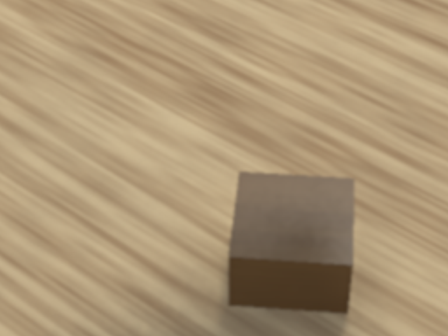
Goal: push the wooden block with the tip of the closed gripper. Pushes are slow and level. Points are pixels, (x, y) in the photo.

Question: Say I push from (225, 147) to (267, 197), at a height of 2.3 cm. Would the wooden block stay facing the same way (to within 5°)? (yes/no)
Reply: no
